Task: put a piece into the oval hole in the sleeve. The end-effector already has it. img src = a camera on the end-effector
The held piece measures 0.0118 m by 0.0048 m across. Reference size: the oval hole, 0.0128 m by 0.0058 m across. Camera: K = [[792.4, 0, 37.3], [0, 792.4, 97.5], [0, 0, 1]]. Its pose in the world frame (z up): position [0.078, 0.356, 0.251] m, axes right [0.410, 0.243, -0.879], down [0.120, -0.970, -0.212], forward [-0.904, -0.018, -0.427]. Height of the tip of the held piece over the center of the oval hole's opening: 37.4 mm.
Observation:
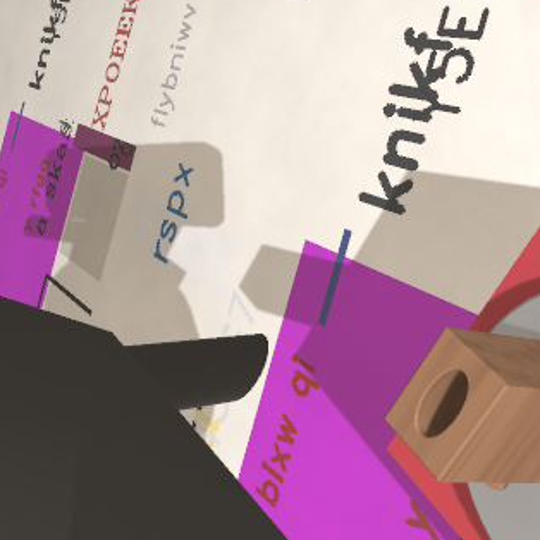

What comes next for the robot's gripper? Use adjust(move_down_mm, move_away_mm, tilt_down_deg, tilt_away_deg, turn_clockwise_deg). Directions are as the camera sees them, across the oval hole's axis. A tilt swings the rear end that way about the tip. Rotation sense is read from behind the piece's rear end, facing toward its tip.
adjust(2.8, -3.1, -8, 10, 0)
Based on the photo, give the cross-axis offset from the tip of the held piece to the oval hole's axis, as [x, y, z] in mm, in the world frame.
[3.9, -1.5, 0.0]
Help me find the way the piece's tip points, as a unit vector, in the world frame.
[-0.20, 0.06, -0.98]
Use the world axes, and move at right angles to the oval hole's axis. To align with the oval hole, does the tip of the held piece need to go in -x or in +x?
+x
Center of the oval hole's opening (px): (440, 403)
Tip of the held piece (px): (246, 367)
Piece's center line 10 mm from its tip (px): (199, 373)
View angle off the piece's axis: 39 degrees
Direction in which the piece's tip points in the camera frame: [0.79, 0.12, 0.60]
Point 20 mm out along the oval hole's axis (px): (351, 396)
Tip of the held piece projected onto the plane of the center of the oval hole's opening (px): (422, 383)
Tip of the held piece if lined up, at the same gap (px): (261, 390)
